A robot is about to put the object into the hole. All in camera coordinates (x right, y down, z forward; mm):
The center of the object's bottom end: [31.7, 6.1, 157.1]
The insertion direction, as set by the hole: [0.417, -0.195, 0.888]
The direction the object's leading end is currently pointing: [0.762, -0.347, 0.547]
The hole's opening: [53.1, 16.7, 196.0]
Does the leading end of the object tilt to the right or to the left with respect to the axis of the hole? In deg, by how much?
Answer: right, 26.1°
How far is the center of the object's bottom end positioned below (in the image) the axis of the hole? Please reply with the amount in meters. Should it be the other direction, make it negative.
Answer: -0.0187
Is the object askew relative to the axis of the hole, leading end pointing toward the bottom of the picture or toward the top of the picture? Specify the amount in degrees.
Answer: up, 12.8°
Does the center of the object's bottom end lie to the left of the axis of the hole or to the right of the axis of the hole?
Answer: left
